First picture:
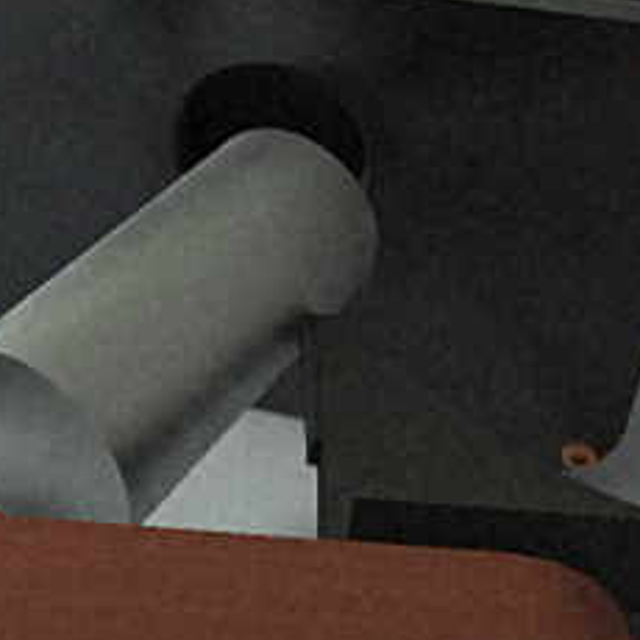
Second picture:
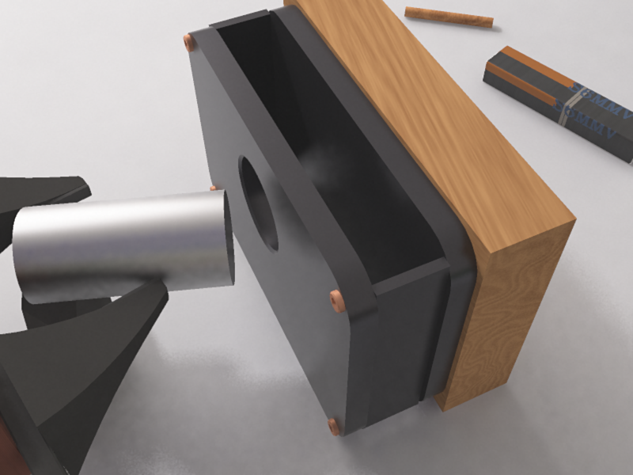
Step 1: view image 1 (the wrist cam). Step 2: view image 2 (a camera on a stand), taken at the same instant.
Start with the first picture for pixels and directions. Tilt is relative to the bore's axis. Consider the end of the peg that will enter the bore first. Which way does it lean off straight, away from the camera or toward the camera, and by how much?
Toward the camera, 6°
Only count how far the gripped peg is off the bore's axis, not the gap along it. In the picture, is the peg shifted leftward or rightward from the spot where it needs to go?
It's shifted rightward.
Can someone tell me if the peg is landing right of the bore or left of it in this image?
It's landing right of it.
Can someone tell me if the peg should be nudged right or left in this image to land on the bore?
It should be nudged left.
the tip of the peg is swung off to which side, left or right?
right
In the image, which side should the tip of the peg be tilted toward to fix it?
Left
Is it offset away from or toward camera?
Away
